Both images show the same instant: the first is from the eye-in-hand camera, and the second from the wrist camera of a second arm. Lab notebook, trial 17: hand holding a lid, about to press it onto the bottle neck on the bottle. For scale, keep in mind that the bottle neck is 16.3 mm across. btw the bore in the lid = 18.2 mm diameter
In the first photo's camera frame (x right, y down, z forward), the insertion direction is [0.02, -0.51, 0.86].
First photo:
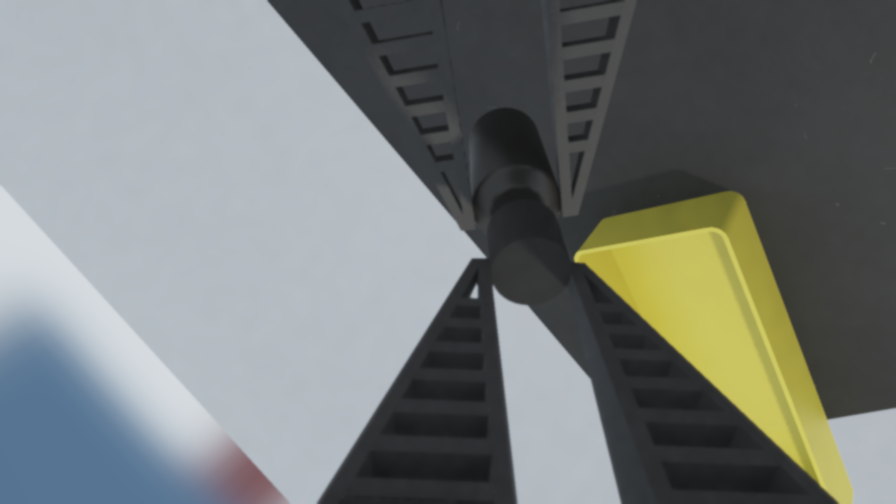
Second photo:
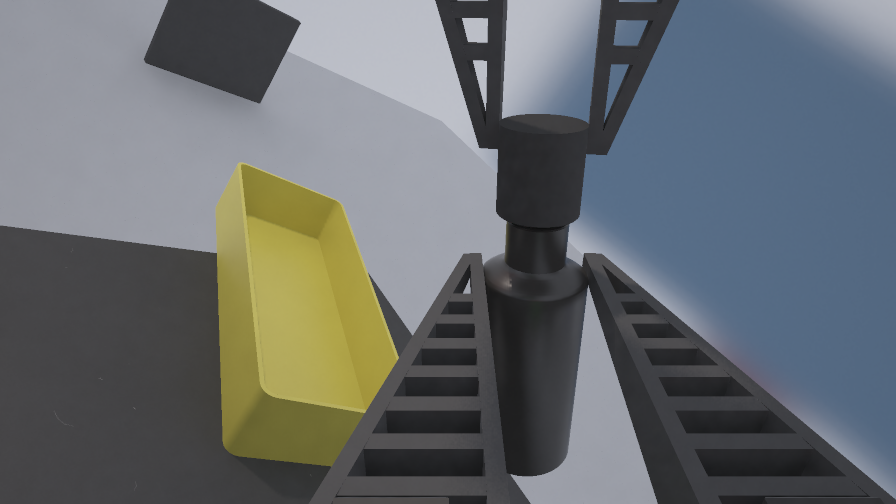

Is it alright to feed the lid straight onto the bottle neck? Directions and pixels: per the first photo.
Yes. It's lined up and straight, so slide it straight on.
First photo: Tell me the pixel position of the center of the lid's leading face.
[522, 231]
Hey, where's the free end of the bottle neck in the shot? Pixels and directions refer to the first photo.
[521, 229]
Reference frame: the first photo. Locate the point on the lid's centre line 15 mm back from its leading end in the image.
[528, 257]
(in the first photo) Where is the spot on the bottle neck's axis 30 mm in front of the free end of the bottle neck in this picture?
[532, 285]
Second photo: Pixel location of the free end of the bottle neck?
[537, 218]
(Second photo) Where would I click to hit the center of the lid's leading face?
[537, 212]
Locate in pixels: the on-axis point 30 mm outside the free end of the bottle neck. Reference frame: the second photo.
[546, 101]
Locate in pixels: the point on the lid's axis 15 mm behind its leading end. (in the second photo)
[541, 155]
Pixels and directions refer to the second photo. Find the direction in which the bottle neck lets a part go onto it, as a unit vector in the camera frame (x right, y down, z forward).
[0.00, 0.90, 0.43]
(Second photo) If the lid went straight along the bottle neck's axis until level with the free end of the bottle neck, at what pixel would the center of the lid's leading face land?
[536, 219]
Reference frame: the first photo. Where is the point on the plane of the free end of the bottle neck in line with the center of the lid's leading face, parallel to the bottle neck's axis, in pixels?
[522, 227]
